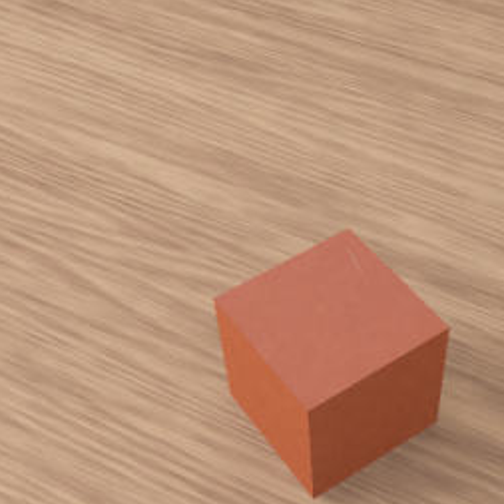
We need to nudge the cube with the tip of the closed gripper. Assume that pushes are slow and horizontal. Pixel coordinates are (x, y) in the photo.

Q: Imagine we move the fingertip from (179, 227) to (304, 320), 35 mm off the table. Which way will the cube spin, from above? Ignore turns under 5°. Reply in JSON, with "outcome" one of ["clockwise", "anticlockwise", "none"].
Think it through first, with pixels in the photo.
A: In the photo, it goes mostly right.
The center of mass is at (331, 363). Projected to the push's height, it's at (330, 340).
The push's line passes through the center of mass.
Pushing right, through the center of mass, slides it with almost no turn.
Answer: {"outcome": "none"}
